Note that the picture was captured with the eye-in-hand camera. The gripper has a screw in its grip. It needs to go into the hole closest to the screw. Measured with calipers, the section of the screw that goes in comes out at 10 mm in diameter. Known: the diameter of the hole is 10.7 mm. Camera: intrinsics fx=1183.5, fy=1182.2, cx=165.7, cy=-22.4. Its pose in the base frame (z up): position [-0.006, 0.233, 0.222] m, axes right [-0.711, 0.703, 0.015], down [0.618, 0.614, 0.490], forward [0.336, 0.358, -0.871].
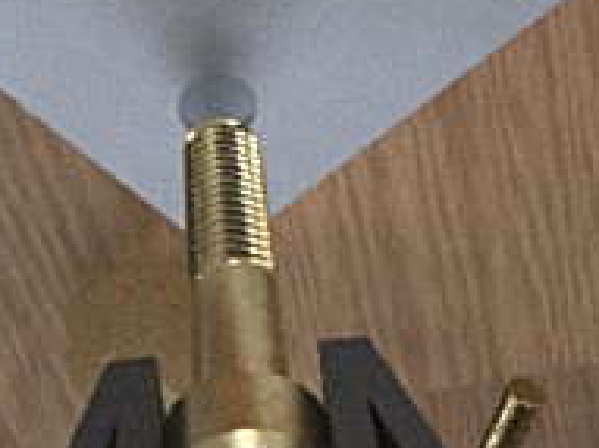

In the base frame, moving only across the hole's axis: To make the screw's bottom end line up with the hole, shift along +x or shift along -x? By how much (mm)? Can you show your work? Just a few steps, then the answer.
Move right ≈ 0.0 mm, along [-0.77, 0.63, 0.00]
Move farther from the camera ≈ 0.1 mm, along [0.63, 0.77, 0.00]
x: 0.0 × -0.77 + 0.1 × 0.63 = 0.1 mm
Final answer: 0.1 mm +x
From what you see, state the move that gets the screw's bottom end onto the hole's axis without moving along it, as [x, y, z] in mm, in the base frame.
[0.1, 0.1, 0.0]
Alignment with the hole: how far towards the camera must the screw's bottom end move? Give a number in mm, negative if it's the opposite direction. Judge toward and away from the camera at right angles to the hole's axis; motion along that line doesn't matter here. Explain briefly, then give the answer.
Tip at (221, 149), hole at (217, 107)
Gap along the axis ≈ 9.1 mm
Pushed straight in, it lands at (217, 106)
Its miss has a component of 0.8 px closer to the camera
Scale that way ≈ 6.15 px/mm
Offset = 0.8 / 6.15 = 0.1 mm
Final answer: -0.1
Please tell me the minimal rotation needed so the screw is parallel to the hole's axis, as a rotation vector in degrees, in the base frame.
[0, 0, 0]
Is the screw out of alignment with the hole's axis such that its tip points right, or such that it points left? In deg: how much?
0 deg
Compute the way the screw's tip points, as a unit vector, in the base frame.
[0.00, 0.00, -1.00]
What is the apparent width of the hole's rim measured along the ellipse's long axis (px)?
81
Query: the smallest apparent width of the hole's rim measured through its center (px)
65
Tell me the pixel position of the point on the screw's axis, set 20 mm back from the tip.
(230, 259)
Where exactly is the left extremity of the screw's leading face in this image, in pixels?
(183, 152)
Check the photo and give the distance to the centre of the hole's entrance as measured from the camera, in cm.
15.8 cm
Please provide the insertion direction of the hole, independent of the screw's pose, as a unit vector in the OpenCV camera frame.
[-0.01, -0.49, 0.87]
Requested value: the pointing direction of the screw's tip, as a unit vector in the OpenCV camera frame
[-0.01, -0.49, 0.87]
